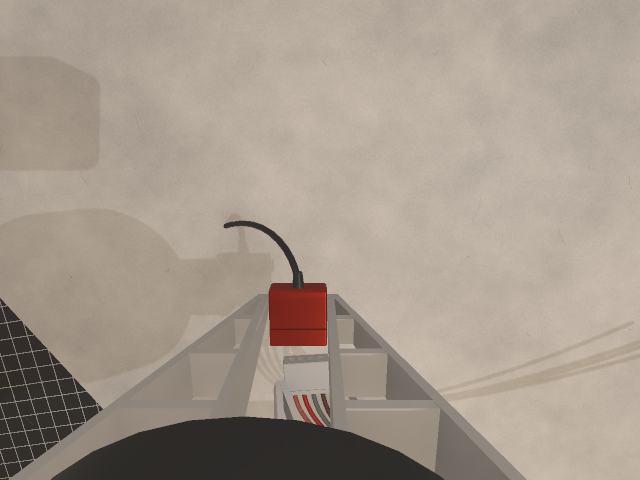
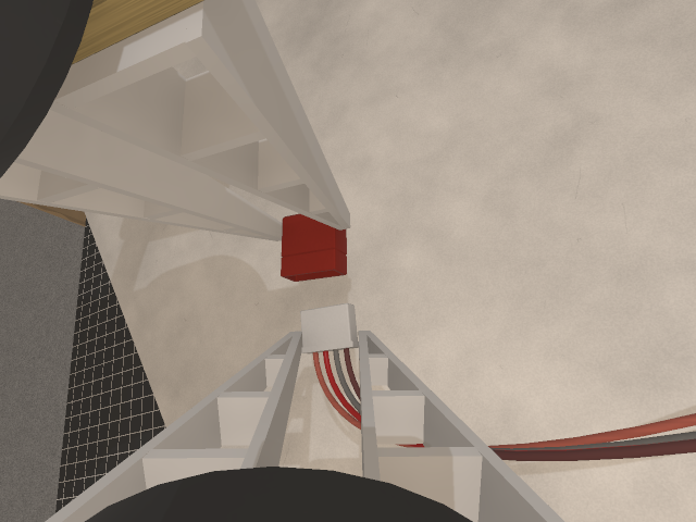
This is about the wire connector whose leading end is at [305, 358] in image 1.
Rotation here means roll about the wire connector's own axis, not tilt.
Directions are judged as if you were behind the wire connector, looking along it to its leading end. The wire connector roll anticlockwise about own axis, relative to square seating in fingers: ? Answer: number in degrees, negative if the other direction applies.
24.2
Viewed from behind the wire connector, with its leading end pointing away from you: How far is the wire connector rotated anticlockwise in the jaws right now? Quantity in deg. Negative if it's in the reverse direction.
24.2
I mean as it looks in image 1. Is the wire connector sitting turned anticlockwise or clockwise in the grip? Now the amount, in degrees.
clockwise, 24.2°
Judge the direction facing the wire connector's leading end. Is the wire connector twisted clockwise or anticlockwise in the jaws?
clockwise
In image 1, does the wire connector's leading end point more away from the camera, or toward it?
toward
